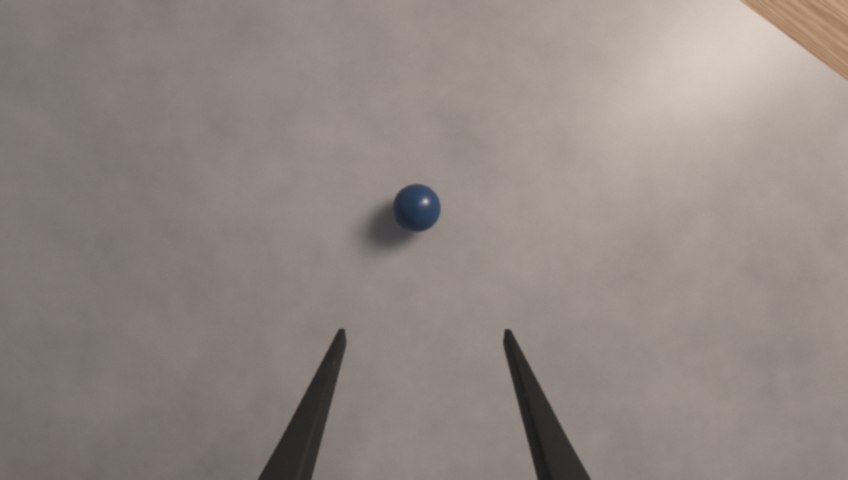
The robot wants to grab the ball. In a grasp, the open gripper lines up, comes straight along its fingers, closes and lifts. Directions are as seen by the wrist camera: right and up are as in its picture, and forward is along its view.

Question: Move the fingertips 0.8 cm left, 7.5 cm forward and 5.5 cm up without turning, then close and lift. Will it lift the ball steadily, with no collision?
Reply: Yes.
